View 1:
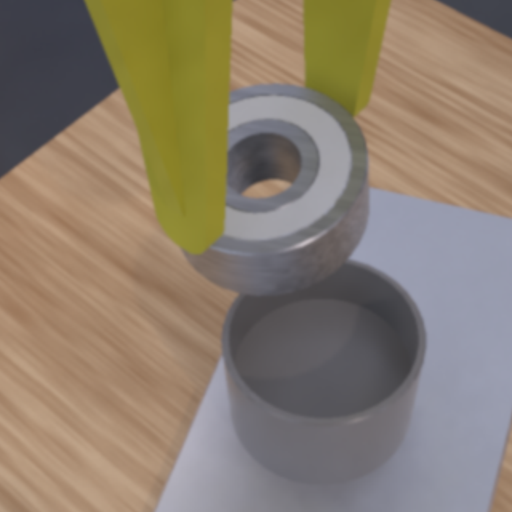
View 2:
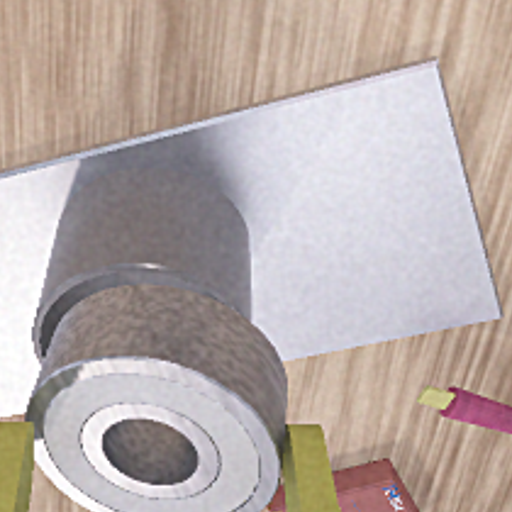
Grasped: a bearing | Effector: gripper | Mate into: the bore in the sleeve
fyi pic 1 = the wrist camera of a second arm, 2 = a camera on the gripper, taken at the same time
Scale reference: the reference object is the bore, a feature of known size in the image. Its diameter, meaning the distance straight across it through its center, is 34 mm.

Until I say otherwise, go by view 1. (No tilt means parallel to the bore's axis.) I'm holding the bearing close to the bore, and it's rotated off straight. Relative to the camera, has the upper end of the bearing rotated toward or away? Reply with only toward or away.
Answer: toward
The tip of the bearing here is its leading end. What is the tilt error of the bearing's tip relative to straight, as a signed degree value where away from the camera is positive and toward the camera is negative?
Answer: +6°
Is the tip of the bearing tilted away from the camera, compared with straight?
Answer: Yes
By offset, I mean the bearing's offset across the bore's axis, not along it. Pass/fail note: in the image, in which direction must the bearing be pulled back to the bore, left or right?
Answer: Right
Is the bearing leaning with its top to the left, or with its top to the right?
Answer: Top to the left
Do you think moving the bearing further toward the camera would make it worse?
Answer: No
